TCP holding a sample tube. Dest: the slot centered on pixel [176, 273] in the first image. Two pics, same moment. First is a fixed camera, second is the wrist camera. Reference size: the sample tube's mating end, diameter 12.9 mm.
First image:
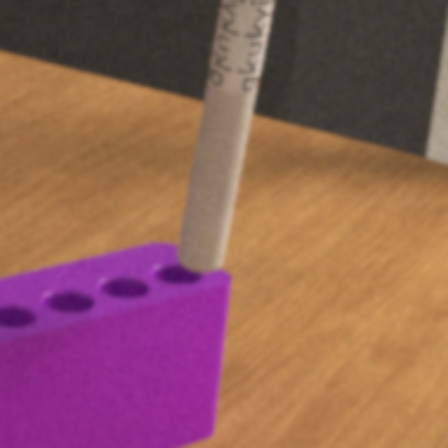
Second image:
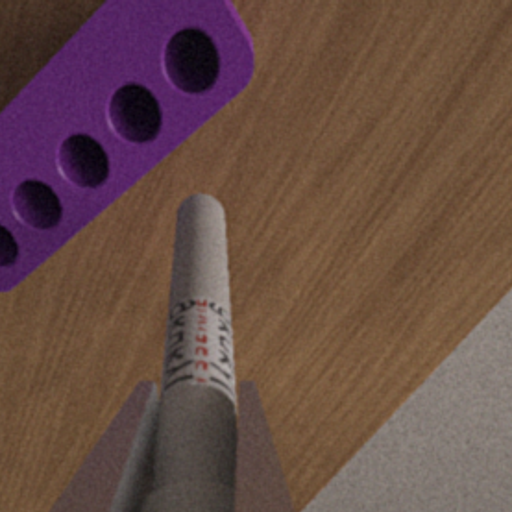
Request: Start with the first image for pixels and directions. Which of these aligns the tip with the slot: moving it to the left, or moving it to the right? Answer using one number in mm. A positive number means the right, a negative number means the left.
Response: -6.1
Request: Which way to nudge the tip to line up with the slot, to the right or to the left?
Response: left
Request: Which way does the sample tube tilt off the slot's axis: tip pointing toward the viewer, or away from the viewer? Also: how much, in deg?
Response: away, 5 degrees
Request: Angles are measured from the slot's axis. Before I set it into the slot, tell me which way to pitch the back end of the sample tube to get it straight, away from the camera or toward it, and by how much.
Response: Away from the camera by 5°
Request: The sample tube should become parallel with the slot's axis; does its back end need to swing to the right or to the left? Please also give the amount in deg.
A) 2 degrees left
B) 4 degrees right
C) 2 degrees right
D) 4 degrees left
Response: D
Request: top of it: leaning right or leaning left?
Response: right
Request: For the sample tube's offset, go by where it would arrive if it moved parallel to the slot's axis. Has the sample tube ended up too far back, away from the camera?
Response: No
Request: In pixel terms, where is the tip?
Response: [199, 262]
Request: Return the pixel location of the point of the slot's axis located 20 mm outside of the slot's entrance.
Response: [182, 210]
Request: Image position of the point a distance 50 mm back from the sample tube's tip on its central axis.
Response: [230, 96]
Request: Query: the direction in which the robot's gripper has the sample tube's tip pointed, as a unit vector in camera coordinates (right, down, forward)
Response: [-0.18, 0.85, 0.49]
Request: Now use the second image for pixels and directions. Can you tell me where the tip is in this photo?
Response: [200, 216]
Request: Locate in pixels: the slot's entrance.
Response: [190, 62]
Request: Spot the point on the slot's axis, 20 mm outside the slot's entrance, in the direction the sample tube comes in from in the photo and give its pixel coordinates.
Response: [183, 70]
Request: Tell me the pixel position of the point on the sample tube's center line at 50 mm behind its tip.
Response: [199, 315]
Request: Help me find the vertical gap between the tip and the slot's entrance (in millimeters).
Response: 18.2 mm
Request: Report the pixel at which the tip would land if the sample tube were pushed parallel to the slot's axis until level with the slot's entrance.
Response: [205, 197]
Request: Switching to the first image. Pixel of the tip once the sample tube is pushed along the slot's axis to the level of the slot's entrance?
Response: [192, 321]
